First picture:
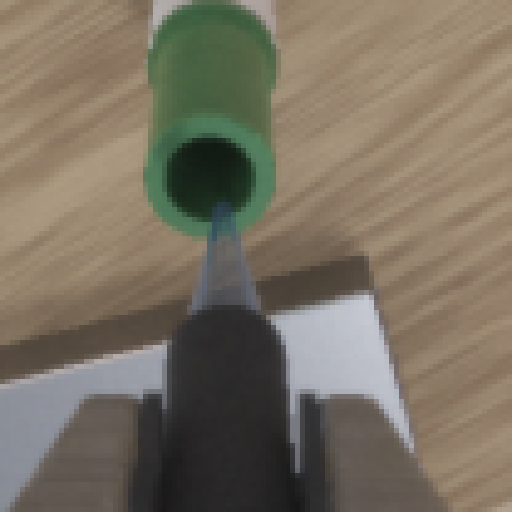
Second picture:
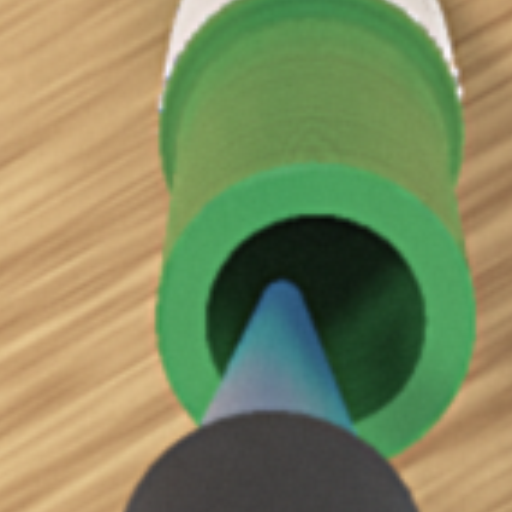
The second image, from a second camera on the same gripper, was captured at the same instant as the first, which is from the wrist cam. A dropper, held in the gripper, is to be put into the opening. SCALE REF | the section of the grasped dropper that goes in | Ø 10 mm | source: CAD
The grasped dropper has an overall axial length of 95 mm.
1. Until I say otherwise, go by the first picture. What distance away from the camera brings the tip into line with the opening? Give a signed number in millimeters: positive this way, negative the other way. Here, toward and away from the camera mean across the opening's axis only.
-2
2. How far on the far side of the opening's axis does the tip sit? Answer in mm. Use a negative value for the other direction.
+2
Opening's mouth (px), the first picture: (209, 178)
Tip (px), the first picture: (223, 208)
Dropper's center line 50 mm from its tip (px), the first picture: (226, 385)
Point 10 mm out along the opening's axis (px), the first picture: (209, 206)
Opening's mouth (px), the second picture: (315, 322)
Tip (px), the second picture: (282, 300)
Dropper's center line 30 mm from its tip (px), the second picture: (275, 464)
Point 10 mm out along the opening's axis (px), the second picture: (316, 371)
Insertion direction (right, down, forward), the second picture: [0.03, -0.18, 0.98]
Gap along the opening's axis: 5 mm
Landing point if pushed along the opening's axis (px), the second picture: (282, 279)
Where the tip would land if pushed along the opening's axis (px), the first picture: (223, 195)
